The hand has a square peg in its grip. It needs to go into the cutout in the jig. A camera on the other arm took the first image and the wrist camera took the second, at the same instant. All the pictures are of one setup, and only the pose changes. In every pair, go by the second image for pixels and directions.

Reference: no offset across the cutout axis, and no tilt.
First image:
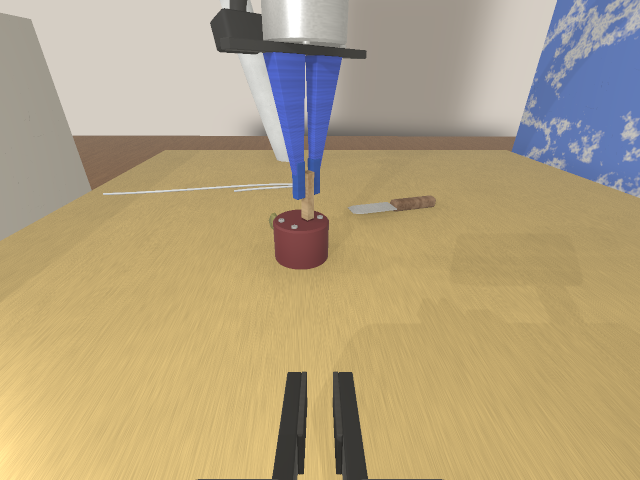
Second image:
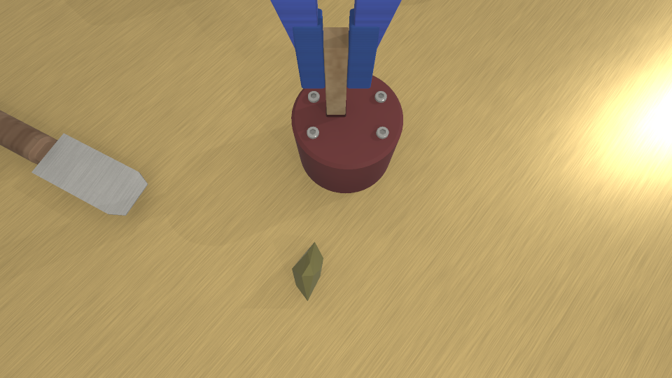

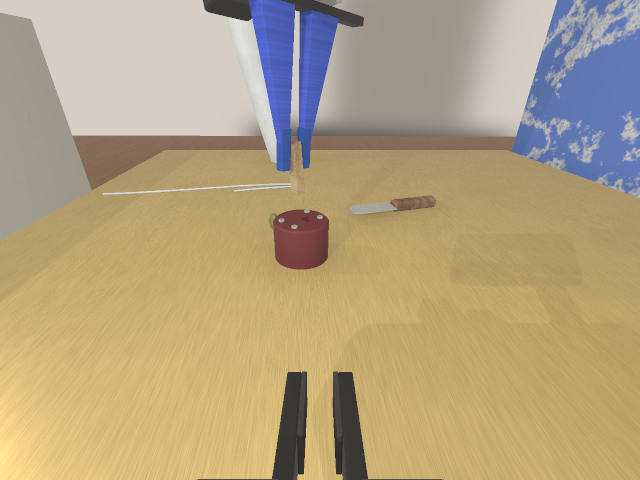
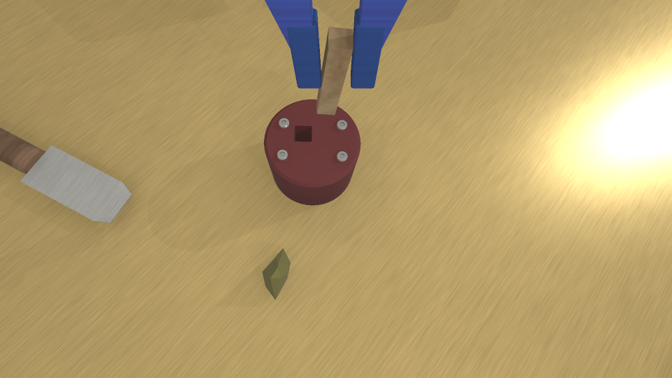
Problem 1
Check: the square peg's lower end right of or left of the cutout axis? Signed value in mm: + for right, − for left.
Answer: 11
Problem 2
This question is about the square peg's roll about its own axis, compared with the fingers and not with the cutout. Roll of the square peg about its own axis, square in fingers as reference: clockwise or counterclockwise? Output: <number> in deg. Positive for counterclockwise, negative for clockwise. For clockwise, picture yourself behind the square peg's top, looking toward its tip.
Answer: 0
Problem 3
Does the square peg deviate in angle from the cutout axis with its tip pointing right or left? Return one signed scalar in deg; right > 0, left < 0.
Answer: -4
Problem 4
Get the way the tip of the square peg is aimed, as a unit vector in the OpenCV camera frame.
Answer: [-0.14, 0.29, 0.94]

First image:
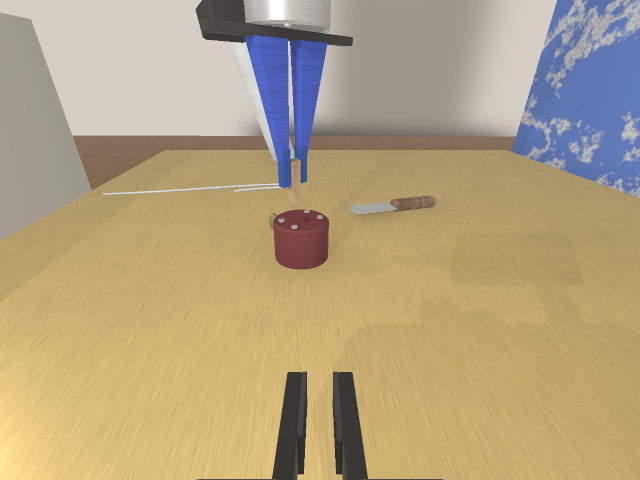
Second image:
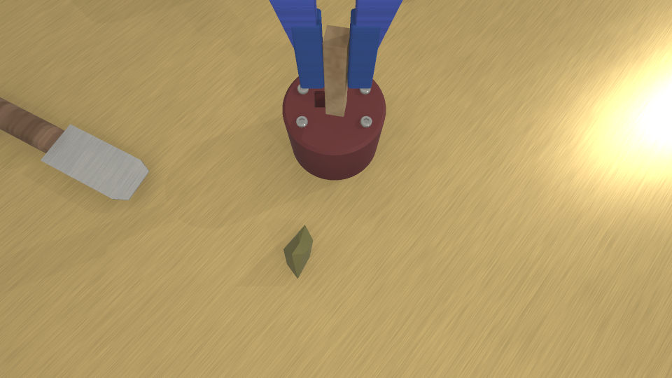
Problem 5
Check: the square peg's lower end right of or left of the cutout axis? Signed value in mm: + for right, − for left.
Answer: 6
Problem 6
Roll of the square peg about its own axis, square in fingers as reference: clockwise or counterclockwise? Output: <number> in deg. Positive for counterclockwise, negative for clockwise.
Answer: -10
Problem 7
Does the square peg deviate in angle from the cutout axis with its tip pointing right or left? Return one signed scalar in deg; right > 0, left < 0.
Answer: 0
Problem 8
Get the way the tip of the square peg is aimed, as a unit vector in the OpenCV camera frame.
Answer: [0.00, 0.32, 0.95]

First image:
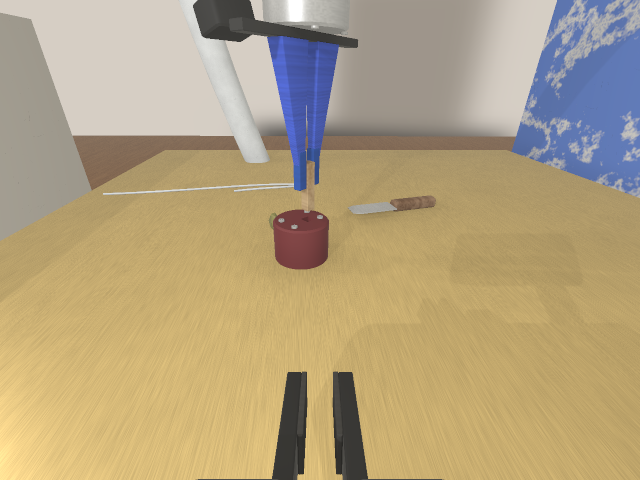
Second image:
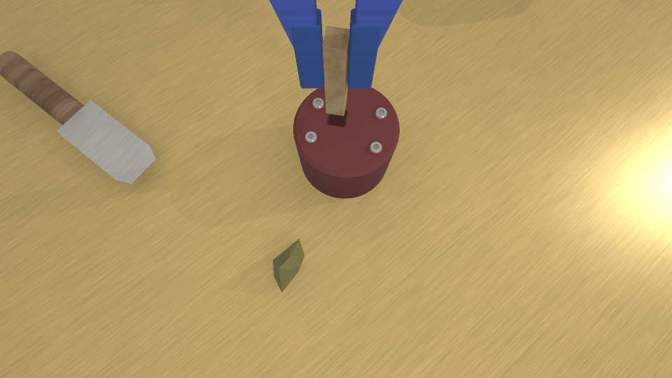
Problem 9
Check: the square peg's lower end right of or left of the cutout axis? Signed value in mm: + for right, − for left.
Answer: 0
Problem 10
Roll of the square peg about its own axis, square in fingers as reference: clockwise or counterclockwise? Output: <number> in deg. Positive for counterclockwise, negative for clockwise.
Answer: -10
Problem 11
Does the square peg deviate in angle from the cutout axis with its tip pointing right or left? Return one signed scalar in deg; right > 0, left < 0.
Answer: 0
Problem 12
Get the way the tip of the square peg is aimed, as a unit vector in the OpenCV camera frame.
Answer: [0.00, 0.30, 0.95]
